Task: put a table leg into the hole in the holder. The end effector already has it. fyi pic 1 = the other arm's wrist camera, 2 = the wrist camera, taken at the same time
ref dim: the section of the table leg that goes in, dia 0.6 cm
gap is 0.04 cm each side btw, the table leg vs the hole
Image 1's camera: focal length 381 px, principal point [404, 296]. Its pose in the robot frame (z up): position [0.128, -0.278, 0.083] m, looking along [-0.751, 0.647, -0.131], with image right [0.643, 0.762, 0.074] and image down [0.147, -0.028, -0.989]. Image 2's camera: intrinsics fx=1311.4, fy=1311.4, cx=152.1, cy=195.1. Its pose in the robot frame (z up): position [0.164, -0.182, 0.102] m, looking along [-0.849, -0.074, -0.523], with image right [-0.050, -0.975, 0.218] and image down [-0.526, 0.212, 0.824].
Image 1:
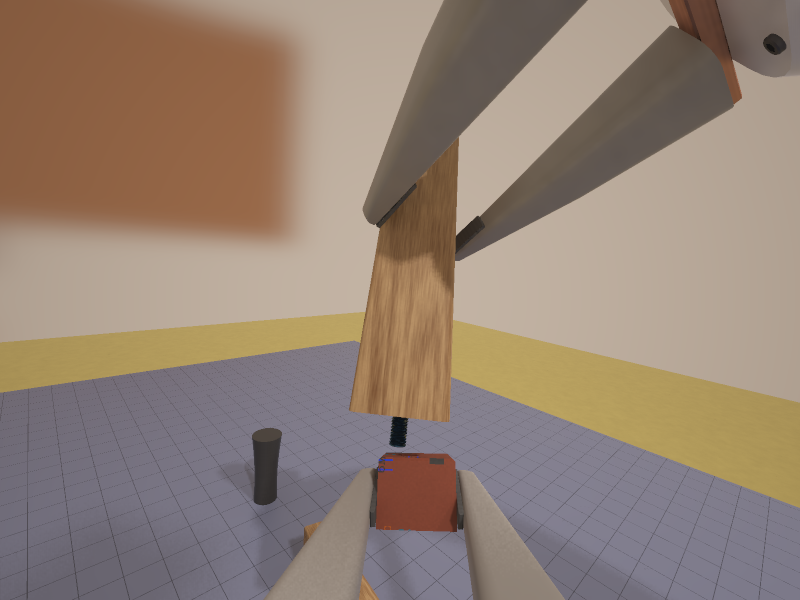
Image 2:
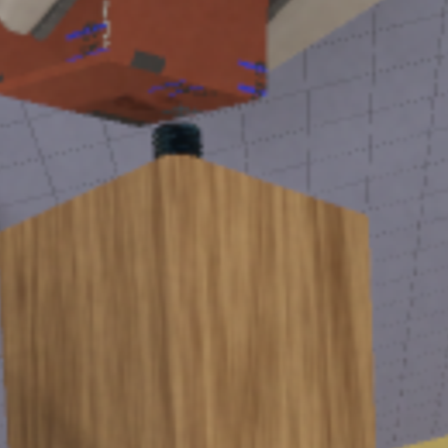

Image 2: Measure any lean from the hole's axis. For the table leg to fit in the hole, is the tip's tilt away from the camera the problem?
Yes
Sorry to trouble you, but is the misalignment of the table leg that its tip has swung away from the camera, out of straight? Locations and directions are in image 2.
Yes
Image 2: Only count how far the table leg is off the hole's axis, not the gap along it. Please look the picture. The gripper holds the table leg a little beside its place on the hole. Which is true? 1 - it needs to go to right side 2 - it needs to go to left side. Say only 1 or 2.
2
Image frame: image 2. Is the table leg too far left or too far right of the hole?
right
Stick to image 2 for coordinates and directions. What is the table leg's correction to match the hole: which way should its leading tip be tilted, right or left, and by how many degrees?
Right, 3.4 degrees
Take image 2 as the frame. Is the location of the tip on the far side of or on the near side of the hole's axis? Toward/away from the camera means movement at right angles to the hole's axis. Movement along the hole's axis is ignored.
Far side
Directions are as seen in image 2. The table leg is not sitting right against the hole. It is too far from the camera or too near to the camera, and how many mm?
Too far from the camera, by 1 mm.
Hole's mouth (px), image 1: [407, 455]
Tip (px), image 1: [397, 445]
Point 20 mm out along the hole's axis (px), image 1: [407, 394]
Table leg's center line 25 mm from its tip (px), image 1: [404, 370]
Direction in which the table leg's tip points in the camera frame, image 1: [-0.10, 0.99, -0.13]
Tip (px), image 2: [176, 131]
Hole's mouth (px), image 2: [147, 102]
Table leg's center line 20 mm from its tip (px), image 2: [184, 294]
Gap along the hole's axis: 3 mm
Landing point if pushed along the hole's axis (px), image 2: [177, 105]
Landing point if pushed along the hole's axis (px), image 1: [397, 455]
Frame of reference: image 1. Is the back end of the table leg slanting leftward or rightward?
It slants rightward.
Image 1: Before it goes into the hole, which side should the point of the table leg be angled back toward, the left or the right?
It should be angled back toward the right.
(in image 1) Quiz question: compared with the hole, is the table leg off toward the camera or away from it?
Toward it
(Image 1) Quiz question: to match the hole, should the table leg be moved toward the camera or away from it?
Away from it
